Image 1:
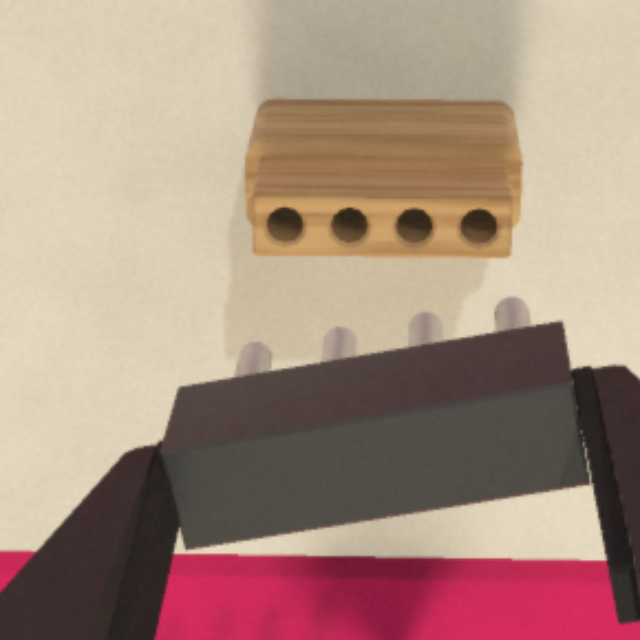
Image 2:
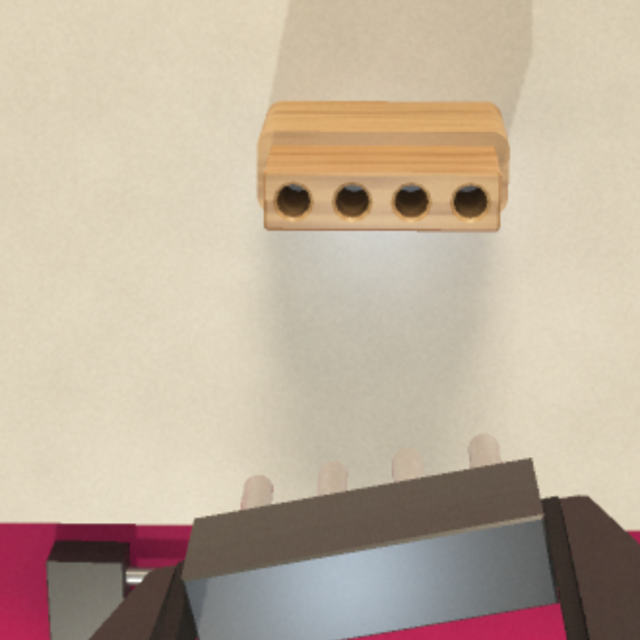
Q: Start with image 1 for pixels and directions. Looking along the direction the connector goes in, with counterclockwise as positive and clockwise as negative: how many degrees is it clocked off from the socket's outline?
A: 12°
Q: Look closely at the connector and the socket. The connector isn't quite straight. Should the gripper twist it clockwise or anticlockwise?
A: clockwise
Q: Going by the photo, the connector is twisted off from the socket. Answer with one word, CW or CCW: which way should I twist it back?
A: CW
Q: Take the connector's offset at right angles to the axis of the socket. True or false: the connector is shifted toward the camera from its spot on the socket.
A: True
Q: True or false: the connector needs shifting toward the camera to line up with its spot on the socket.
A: False
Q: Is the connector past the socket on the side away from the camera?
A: No
